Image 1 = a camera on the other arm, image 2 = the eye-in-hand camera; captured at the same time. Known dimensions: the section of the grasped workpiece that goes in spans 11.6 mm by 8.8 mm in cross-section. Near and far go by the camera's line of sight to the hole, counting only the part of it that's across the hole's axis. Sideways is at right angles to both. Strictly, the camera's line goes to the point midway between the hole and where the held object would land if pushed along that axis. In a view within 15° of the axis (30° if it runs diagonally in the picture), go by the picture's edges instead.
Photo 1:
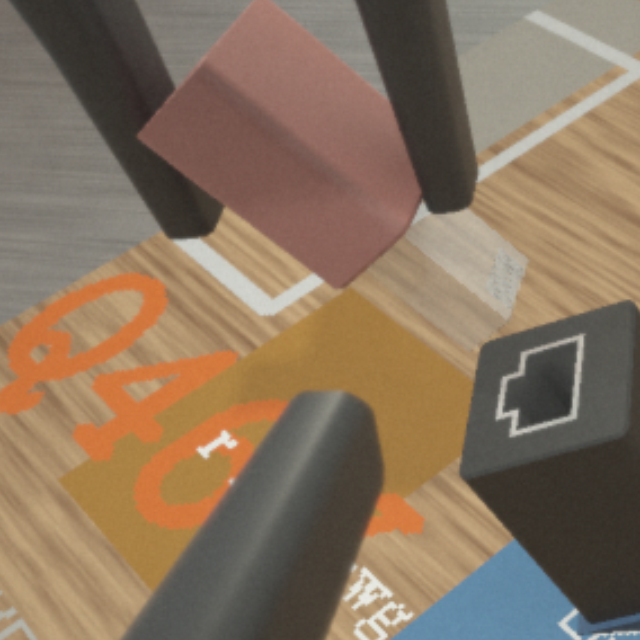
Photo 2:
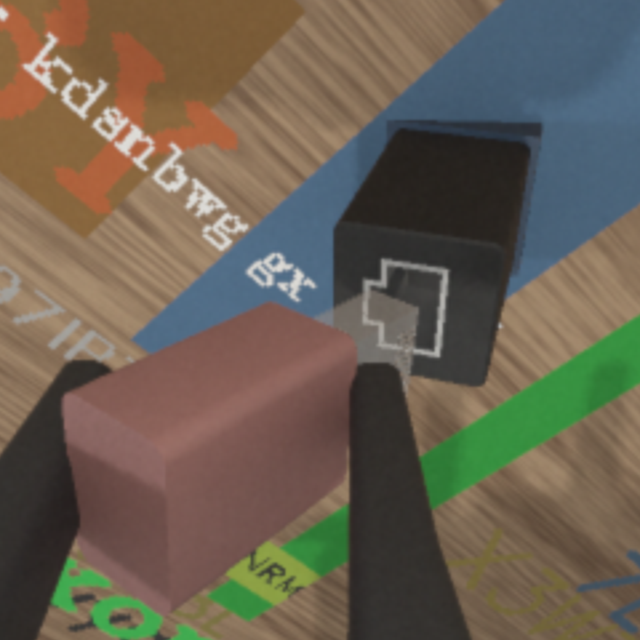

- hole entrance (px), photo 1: (548, 384)
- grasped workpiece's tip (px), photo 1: (500, 305)
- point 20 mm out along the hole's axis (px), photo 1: (460, 265)
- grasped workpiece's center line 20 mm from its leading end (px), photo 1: (356, 188)
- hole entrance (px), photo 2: (411, 309)
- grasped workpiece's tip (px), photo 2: (390, 343)
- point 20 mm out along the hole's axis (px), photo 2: (373, 406)
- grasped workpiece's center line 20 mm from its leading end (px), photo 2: (274, 412)
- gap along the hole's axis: 11.3 mm
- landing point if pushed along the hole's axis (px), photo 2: (410, 293)
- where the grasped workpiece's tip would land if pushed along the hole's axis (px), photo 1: (547, 370)

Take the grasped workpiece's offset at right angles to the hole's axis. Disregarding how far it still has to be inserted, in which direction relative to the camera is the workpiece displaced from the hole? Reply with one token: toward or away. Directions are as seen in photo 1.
away

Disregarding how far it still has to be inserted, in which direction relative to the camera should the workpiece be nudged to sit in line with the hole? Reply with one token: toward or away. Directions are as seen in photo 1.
toward

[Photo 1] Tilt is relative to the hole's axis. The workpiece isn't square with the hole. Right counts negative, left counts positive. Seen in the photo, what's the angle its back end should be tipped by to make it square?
-14°

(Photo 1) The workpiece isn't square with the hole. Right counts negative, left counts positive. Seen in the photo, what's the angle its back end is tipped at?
14°

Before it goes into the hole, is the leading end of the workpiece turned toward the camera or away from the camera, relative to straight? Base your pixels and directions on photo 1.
toward

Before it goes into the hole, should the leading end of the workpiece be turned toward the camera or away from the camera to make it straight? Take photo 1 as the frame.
away
